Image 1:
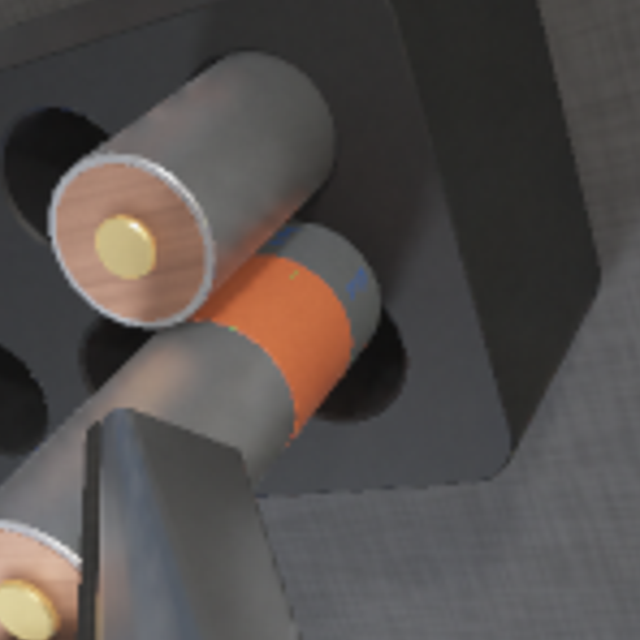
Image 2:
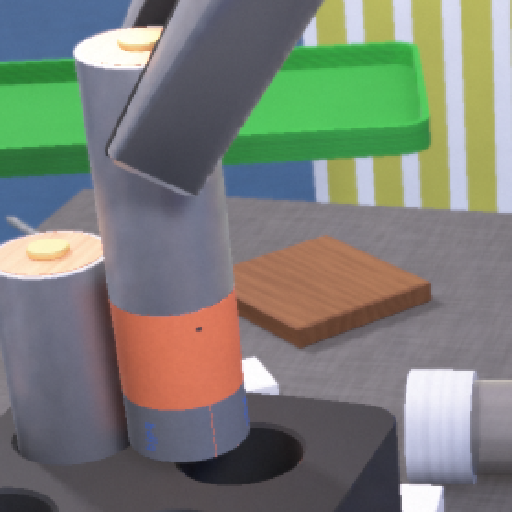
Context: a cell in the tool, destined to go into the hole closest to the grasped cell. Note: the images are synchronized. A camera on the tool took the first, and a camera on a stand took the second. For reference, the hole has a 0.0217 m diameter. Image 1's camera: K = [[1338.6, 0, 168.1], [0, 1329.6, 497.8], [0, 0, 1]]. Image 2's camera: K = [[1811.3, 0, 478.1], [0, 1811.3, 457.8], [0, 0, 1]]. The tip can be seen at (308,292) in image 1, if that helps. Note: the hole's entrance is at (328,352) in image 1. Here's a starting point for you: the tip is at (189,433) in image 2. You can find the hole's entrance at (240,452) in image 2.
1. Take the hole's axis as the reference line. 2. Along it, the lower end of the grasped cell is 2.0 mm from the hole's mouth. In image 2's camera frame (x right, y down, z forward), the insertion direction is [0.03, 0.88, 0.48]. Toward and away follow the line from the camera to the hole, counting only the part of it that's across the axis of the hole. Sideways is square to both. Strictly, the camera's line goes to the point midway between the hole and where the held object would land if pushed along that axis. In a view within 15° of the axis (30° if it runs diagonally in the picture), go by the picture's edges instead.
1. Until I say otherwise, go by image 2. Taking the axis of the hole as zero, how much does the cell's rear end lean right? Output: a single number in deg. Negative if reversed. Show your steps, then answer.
Tip at (189,433)
50 mm back along its center line: (156,166)
If it were straight, that would be at (156,163)
The difference has a component of 0.5 px right
At about 6.24 px/mm, that's 0.5 / 6.24 = 0.1 mm
Its rear end leans asin(0.1 / 50) = 0° that way
Final answer: 0

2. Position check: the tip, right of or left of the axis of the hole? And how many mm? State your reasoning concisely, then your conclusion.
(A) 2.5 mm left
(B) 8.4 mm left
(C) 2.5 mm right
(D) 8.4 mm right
Tip at (189,433), hole at (240,452)
Gap along the axis ≈ 2.0 mm
Pushed straight in, it lands at (191,443)
Its miss has a component of 48.5 px left
Scale that way ≈ 5.75 px/mm
Offset = 48.5 / 5.75 = 8.4 mm
Final answer: B

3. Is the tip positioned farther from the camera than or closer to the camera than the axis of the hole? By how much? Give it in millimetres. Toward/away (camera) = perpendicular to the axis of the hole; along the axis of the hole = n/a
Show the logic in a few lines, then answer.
Image 2: tip at (189,433), hole at (240,452)
Image 1: tip at (308,292), hole at (328,352)
Let g be the gap along the axis, d the offset away from image 2's camera, and s the offset to the right in image 2
s ≈ -8.4 mm
In image 2 it looks 4.2 mm out along the axis: 0.88 g + 0.47 d + 0.01 s = 4.2
In image 1 it looks -4.6 mm out along the axis: 0.58 g - 0.8 d + 0.17 s = -4.6
Solving: g = 2.0 mm, d = 5.4 mm
Final answer: 5.4 mm farther

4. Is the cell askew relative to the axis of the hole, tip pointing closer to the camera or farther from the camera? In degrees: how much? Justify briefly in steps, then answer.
Tip at (189,433)
50 mm back along its center line: (156,166)
If it were straight, that would be at (156,163)
The difference has a component of 3.0 px closer to the camera
At about 2.04 px/mm, that's 3.0 / 2.04 = 1.5 mm
Its rear end leans asin(1.5 / 50) = 2° that way, so its tip points farther from the camera
Final answer: 2° farther
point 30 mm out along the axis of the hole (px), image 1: (239,463)
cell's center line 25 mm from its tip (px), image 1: (227,383)
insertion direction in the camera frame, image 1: [0.45, -0.54, 0.71]
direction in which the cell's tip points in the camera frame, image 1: [0.47, -0.55, 0.69]
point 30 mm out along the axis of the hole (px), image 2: (223,294)
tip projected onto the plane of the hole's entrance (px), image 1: (313,286)

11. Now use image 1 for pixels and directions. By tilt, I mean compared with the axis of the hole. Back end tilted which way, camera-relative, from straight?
Away from the camera.
